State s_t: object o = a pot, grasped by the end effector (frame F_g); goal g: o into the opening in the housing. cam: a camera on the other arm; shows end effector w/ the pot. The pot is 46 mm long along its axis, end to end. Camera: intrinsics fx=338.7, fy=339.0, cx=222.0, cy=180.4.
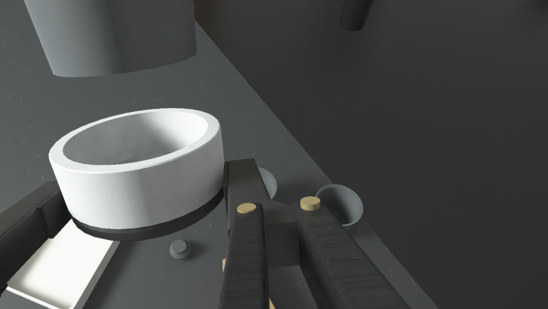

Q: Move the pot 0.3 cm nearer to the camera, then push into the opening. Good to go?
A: Not yet. That move goes the wrong way. Shift the pot 0.3 cm further from the camera. Then guide it straight in.

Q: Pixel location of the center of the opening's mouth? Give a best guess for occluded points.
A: (137, 133)

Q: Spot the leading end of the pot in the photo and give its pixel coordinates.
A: (127, 60)

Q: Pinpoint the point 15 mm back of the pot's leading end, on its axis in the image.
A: (115, 6)

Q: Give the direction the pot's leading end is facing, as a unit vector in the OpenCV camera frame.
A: [0.10, 0.87, 0.48]

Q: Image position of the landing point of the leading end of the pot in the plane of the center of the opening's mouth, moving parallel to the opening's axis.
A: (143, 134)

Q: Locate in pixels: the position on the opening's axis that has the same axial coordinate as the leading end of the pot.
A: (120, 60)

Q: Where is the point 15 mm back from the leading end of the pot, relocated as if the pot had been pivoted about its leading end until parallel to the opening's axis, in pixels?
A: (115, 6)

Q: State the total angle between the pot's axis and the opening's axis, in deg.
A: 0°
